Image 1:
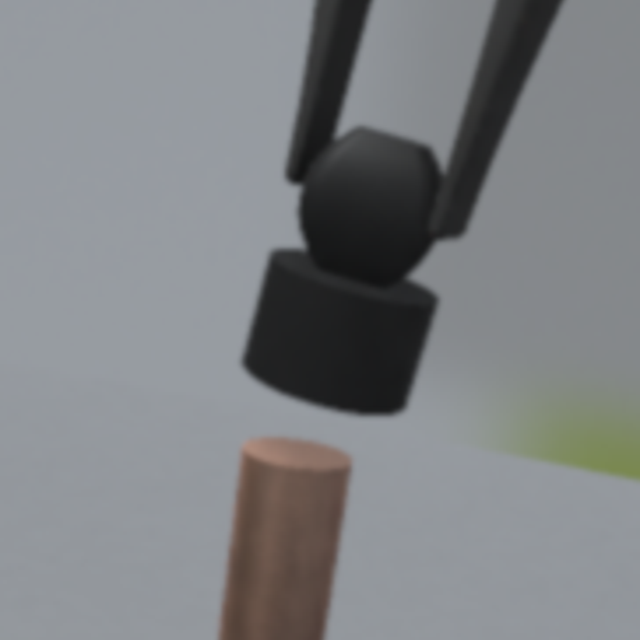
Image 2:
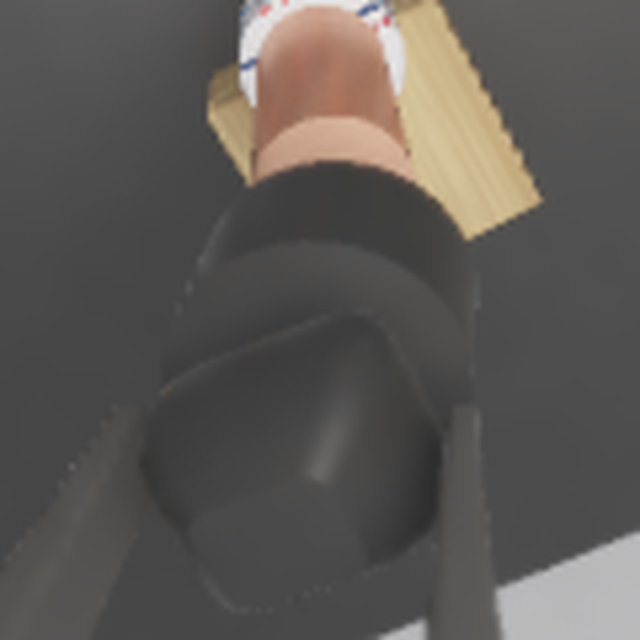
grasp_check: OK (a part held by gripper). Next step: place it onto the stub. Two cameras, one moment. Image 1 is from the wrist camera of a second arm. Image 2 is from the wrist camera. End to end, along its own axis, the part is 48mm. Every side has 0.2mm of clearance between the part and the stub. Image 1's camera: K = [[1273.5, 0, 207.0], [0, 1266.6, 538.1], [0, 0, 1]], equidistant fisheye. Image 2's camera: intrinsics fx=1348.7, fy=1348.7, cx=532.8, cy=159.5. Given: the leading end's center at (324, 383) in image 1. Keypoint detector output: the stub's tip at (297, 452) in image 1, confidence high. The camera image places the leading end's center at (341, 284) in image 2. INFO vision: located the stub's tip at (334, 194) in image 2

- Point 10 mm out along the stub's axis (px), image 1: (304, 401)
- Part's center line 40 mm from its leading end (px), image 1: (381, 181)
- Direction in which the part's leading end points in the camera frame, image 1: [-0.23, 0.88, 0.40]
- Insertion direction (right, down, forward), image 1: [-0.11, 0.94, 0.33]
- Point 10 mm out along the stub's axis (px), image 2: (337, 226)
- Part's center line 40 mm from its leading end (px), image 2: (292, 486)
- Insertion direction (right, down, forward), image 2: [-0.17, -0.37, 0.91]
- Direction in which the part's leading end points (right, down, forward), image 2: [-0.02, -0.38, 0.93]
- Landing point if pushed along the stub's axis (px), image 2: (337, 239)
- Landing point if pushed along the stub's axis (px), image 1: (315, 448)
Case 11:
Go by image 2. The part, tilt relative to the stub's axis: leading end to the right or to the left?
Right
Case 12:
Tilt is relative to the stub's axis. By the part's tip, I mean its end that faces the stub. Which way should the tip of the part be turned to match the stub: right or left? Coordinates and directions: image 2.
Left
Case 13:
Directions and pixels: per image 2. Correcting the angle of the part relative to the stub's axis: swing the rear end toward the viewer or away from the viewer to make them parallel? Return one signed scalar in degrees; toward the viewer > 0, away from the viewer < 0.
0
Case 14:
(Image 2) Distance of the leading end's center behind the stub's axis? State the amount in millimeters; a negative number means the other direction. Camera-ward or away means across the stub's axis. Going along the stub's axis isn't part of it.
6.3
